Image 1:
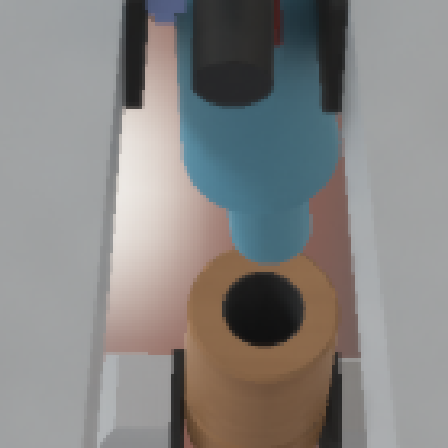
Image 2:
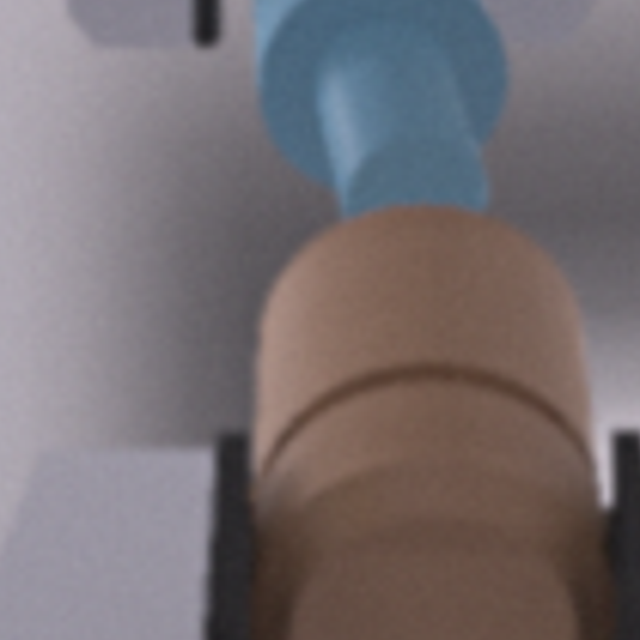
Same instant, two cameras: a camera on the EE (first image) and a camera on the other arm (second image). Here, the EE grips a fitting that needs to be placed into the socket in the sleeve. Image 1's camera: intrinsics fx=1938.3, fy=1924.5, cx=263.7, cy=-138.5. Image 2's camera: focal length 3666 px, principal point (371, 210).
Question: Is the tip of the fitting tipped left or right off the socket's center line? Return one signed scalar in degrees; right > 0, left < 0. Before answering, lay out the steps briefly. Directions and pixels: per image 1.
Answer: Tip at (270, 230)
30 mm back along its center line: (247, 30)
If it were straight, that would be at (289, 30)
The difference has a component of 41.5 px left
At about 13.53 px/mm, that's 41.5 / 13.53 = 3.1 mm
Its back end leans asin(3.1 / 30) = 6° that way, so its tip points right
=> +6
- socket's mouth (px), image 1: (263, 308)
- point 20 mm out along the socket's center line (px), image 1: (274, 198)
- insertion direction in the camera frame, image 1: [-0.04, 0.64, 0.76]
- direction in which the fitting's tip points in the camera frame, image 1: [0.06, 0.64, 0.76]
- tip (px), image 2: (416, 199)
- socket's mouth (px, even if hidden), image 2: (422, 343)
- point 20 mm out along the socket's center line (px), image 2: (414, 152)
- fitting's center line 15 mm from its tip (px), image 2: (381, 74)
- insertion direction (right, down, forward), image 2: [0.01, 0.44, -0.90]
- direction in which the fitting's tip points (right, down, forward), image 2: [0.11, 0.43, -0.89]
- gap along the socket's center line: 14.6 mm
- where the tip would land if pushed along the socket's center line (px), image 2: (421, 343)
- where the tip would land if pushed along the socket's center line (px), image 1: (263, 308)
